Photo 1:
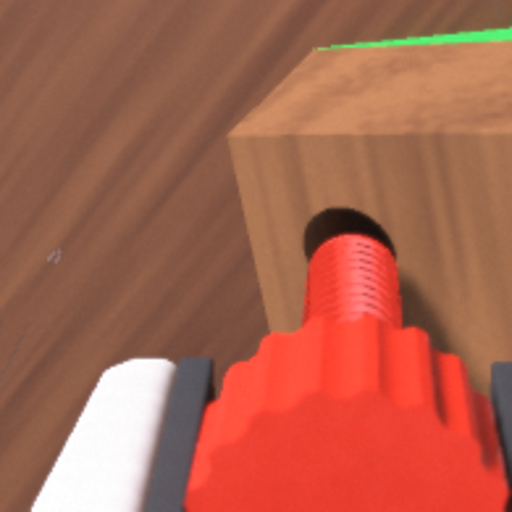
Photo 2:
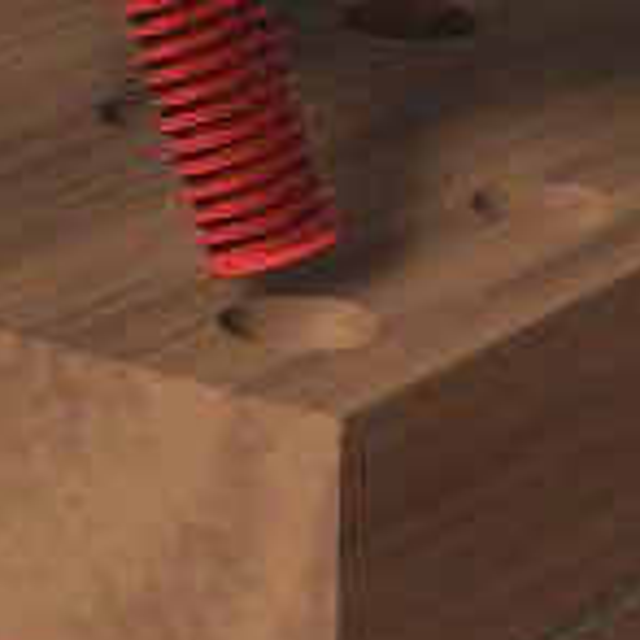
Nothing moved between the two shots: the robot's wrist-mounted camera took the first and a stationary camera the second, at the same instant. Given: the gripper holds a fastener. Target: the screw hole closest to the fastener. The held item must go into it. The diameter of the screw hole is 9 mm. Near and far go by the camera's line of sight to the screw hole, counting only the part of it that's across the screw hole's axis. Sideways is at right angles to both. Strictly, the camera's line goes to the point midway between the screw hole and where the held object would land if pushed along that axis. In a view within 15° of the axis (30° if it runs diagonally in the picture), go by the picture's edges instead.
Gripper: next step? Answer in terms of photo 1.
Swing the fastener's tail end 14 deg left and 16 deg away from the camera, pivoting on its tip. Shift the fastener 0.13 cm left and 0.10 cm away from the camera. Then push it straight in.

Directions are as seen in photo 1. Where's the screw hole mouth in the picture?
[349, 252]

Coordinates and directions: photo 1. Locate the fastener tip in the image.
[352, 276]

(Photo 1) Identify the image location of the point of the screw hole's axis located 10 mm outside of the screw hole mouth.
[305, 323]

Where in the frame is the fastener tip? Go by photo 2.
[276, 254]

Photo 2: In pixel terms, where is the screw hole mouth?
[301, 323]

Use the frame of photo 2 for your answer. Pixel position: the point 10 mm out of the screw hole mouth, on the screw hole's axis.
[304, 145]

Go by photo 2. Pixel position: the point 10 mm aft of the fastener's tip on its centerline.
[218, 76]

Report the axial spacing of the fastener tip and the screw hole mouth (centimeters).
0.35 cm

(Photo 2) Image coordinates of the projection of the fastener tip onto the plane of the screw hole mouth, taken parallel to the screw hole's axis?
[275, 316]

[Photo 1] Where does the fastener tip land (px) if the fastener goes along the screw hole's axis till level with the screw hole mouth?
[366, 253]

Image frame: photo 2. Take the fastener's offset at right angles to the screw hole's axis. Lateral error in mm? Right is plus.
-1.4 mm

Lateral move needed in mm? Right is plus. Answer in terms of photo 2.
1.4 mm

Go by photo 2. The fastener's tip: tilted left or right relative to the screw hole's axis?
Right
